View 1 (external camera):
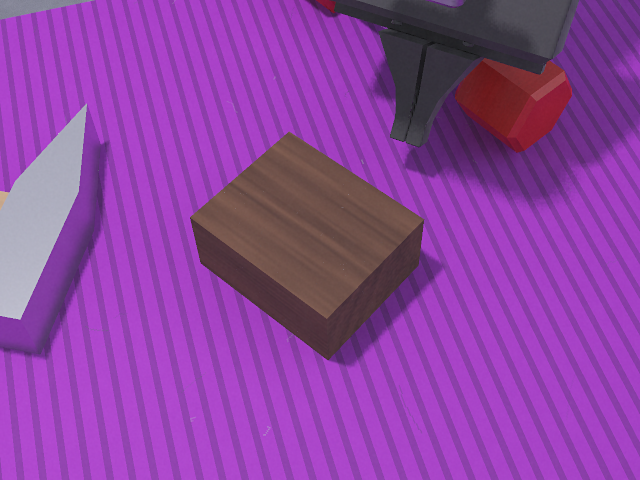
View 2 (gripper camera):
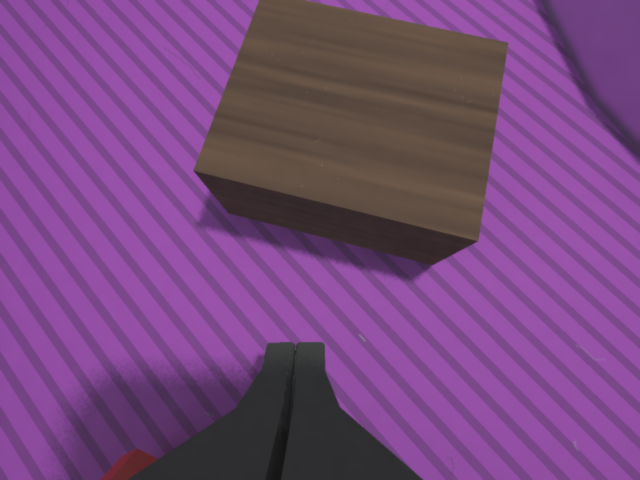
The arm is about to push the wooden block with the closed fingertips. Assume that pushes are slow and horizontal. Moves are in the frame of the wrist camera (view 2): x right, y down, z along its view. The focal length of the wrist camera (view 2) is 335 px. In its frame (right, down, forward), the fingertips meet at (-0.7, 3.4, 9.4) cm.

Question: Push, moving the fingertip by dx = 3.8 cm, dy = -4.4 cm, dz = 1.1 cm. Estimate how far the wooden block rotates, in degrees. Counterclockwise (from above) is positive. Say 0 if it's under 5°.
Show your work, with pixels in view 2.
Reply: The push goes from (296, 361) to (420, 209).
In view 2, it goes mostly up.
The center of mass is at (353, 137). Projected to the push's height, it's at (354, 131).
The push's line passes right of the center of mass.
Pushing up, right of the center of mass, turns it counterclockwise.
Answer: 18

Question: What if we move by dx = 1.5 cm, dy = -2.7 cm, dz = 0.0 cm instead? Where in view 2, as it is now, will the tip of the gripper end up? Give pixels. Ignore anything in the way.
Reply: (350, 266)

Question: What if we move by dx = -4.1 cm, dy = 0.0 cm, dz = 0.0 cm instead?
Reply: (152, 361)

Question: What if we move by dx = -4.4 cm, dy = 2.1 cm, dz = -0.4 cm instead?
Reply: (133, 445)
